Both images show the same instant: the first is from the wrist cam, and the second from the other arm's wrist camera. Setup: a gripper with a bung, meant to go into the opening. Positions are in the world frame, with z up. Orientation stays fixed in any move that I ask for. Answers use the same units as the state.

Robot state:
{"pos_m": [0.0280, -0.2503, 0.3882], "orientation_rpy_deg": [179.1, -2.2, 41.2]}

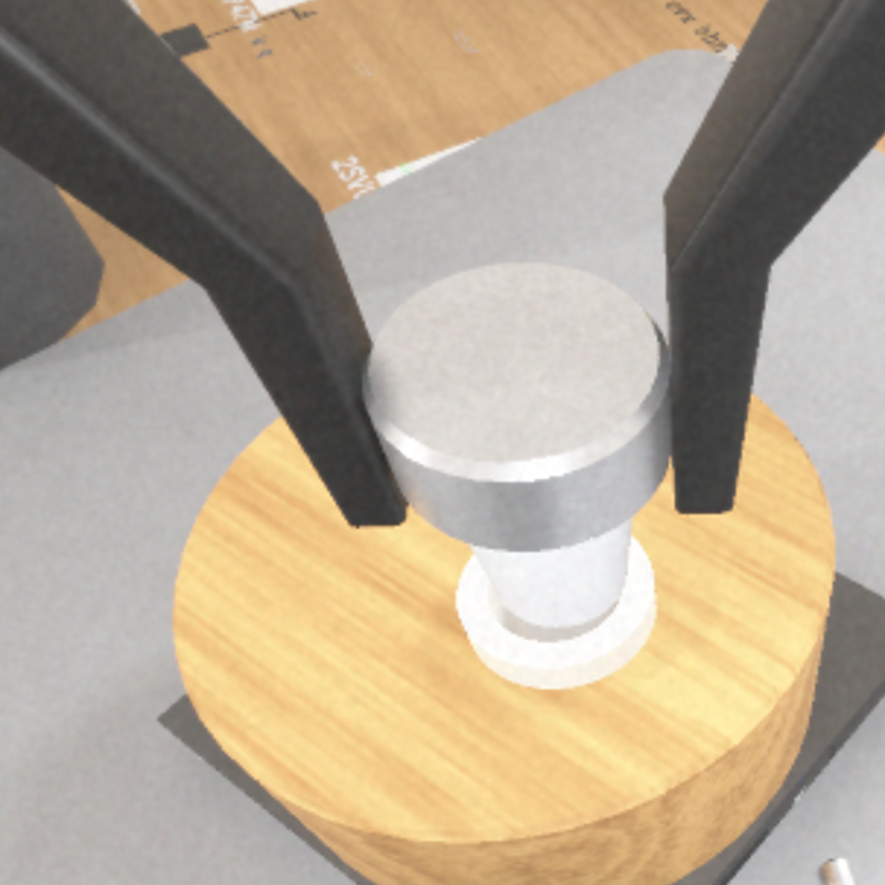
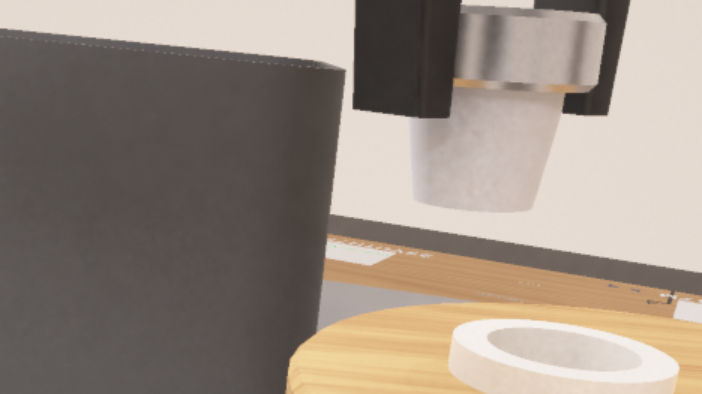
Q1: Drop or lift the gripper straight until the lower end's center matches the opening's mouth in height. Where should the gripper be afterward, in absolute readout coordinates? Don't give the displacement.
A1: [0.0280, -0.2503, 0.3707]
